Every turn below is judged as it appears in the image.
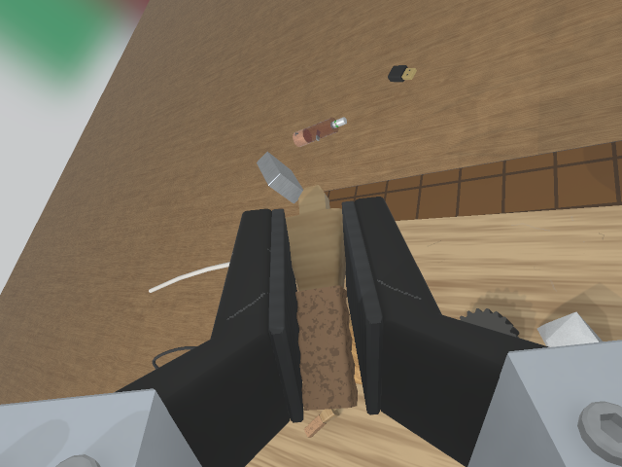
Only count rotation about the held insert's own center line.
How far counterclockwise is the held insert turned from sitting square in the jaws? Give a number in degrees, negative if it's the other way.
16
